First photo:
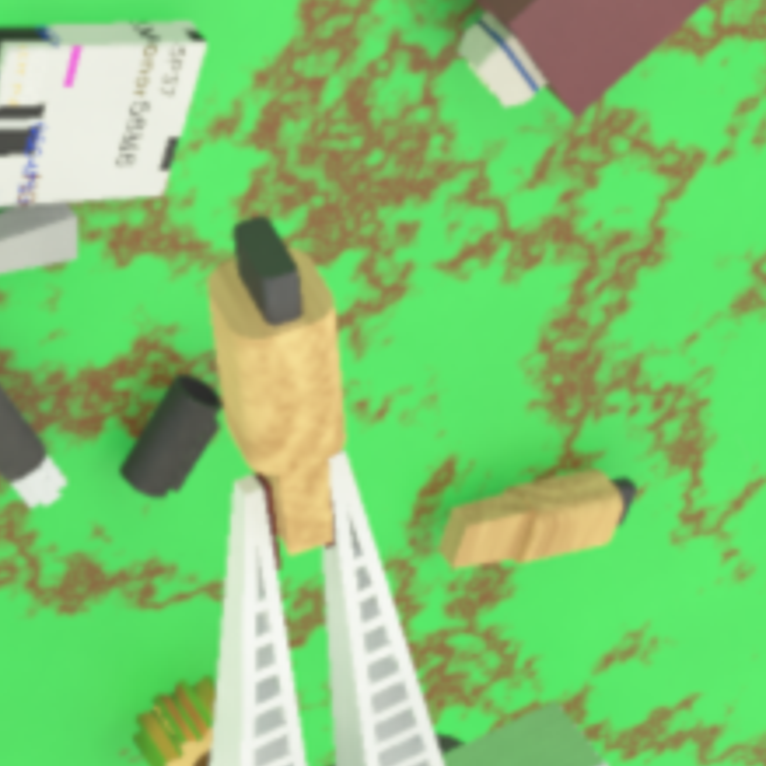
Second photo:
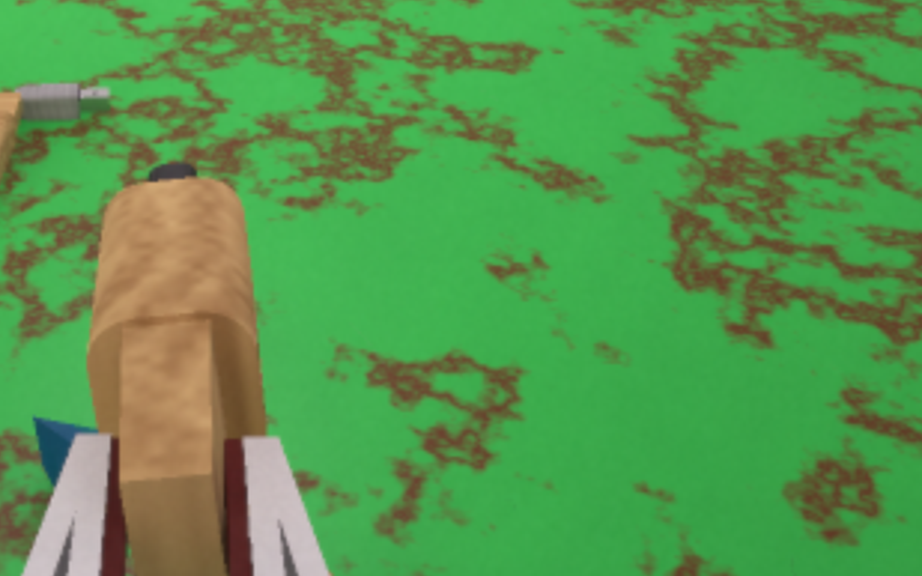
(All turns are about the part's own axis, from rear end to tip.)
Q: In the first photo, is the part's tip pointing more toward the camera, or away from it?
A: Toward
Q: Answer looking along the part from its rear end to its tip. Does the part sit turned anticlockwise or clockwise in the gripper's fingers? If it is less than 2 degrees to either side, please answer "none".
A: Anticlockwise
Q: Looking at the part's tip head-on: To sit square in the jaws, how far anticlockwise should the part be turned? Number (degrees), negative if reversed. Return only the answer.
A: 8
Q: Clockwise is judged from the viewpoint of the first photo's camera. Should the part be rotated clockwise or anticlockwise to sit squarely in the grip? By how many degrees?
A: Anticlockwise, 8 degrees
